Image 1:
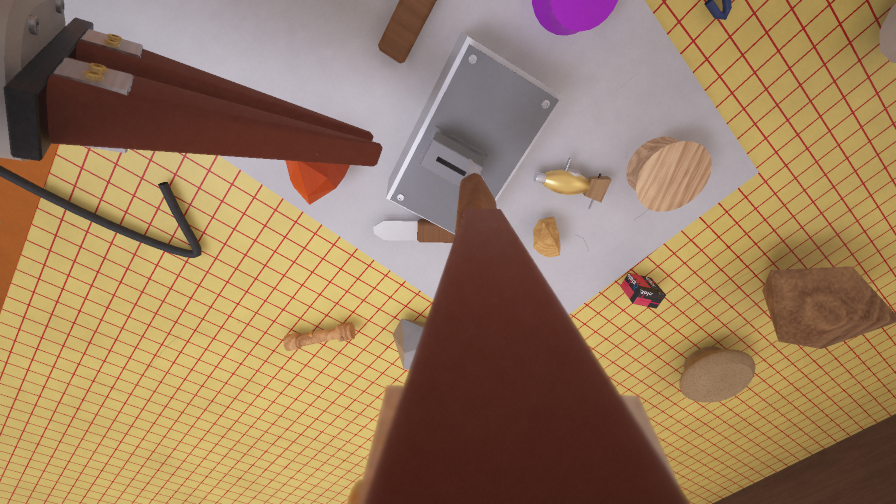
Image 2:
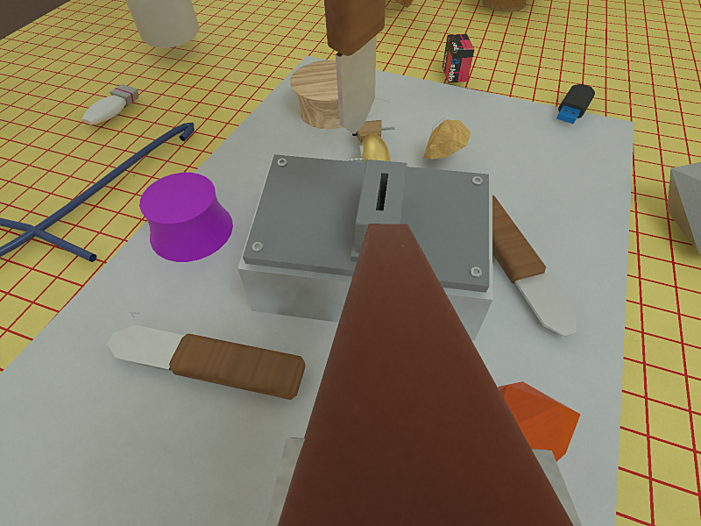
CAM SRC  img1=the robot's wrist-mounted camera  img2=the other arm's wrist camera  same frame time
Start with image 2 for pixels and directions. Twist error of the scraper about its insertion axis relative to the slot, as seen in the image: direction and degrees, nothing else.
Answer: clockwise 29.8°

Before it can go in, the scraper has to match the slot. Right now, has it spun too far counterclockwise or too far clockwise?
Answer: clockwise

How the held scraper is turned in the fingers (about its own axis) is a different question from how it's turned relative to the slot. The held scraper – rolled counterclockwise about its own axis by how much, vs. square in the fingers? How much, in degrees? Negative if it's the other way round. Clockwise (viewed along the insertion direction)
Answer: +30.7

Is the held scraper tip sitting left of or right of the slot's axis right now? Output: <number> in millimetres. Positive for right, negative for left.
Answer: -9.5

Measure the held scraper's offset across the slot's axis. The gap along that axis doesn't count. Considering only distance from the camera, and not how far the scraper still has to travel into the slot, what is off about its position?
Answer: It is too far from the camera

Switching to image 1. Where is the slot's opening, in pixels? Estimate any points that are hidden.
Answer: (451, 166)

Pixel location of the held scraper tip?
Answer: (477, 170)

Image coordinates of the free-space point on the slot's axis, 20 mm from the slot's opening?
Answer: (449, 177)

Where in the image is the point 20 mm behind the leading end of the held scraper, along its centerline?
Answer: (477, 182)

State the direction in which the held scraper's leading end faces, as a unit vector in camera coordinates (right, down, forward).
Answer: [0.07, -0.47, 0.88]

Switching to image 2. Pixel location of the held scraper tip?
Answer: (358, 128)

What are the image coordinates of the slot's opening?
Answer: (382, 191)

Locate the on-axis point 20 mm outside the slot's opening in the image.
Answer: (384, 155)

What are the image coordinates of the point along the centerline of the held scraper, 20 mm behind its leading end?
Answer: (357, 81)

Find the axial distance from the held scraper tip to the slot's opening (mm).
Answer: 20.8

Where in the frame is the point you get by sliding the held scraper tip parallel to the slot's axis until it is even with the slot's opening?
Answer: (358, 167)

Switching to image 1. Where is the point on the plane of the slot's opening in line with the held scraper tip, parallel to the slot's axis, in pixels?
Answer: (477, 159)
